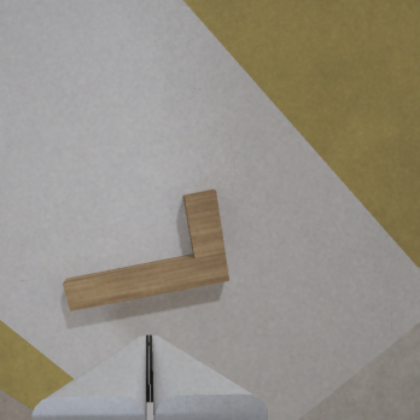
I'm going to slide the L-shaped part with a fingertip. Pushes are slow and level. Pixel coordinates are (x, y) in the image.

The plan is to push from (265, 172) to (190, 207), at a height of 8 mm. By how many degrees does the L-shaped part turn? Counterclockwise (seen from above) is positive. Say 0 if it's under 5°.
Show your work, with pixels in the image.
In the image, it goes mostly left.
The center of mass is at (161, 265).
The push's line passes above the center of mass.
Pushing left, above the center of mass, turns it counterclockwise.
Answer: 9
